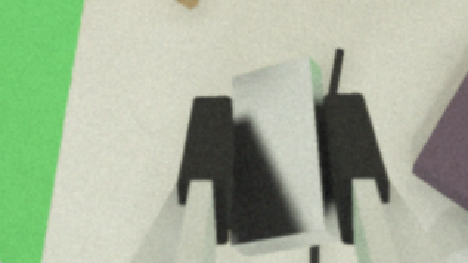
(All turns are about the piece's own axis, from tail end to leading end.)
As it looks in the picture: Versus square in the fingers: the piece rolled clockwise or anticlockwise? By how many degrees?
26° anticlockwise
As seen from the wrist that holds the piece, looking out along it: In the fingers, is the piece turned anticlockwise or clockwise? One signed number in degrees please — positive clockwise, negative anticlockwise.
-26
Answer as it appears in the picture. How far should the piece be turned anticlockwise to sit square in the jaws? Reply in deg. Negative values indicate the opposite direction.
-26
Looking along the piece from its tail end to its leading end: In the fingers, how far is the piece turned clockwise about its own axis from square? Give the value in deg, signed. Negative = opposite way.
-26
